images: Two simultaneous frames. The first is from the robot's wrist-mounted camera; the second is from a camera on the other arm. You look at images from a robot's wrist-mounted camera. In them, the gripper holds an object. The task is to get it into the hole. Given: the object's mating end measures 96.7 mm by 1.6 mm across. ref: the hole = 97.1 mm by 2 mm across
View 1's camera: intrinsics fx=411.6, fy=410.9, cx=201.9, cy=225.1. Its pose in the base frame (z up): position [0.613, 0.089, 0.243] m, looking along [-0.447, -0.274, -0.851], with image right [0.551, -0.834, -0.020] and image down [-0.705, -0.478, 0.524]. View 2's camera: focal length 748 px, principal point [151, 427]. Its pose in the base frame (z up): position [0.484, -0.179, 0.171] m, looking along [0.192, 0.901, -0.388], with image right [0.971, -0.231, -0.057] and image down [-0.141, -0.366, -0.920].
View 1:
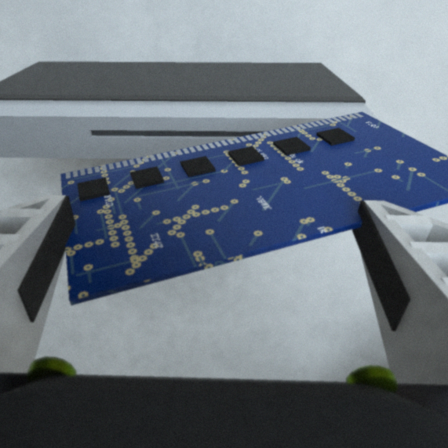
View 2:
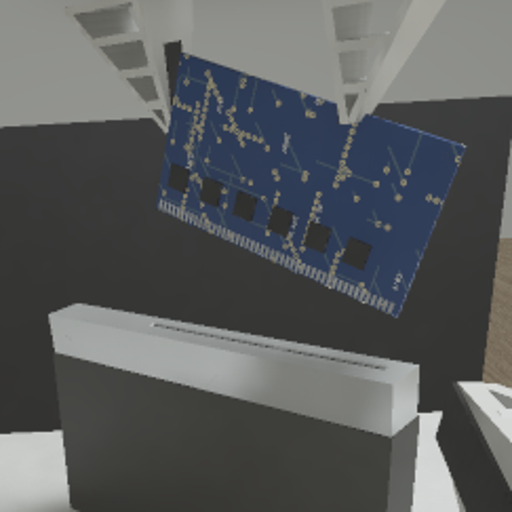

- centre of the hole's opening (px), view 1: [221, 134]
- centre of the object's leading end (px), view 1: [223, 142]
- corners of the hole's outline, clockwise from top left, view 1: [96, 131], [346, 133], [345, 138], [97, 136]
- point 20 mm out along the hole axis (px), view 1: [221, 159]
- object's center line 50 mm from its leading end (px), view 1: [304, 231]
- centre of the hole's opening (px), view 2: [254, 343]
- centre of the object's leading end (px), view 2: [267, 258]
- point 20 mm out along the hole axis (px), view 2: [252, 286]
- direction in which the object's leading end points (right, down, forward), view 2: [-0.15, 0.78, 0.60]
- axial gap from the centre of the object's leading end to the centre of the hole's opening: 27.4 mm
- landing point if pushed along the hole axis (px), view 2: [270, 334]
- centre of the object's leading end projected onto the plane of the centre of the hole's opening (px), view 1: [221, 110]
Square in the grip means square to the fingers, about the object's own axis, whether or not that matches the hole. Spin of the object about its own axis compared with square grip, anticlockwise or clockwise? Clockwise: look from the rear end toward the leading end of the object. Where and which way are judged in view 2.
anticlockwise
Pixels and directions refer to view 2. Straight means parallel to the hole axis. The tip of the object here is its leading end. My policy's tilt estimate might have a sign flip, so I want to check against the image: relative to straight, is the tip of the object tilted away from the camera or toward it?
The tip is tilted away from the camera.
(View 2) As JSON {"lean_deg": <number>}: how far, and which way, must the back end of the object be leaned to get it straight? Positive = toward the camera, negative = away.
{"lean_deg": -9.9}
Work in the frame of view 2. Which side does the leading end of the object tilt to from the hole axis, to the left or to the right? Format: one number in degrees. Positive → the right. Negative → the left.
-16.0
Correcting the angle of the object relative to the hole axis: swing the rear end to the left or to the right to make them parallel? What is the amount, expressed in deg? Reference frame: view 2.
left, 16.0°
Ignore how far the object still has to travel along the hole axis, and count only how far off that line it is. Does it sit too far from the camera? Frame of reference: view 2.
Yes.
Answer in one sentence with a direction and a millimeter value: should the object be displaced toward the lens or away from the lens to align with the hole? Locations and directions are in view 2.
It should be displaced 7.6 mm toward the lens.
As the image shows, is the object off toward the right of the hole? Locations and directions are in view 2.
Yes
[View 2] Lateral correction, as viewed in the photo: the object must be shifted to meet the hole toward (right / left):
Left
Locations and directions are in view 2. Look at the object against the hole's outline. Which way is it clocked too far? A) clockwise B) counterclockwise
B
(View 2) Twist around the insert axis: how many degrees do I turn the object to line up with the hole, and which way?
4.5°, clockwise
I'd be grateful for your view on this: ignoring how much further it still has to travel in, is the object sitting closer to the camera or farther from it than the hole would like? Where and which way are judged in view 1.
closer
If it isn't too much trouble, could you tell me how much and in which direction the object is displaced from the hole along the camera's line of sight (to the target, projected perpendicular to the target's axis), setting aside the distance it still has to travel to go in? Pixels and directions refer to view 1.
9.3 mm toward the camera
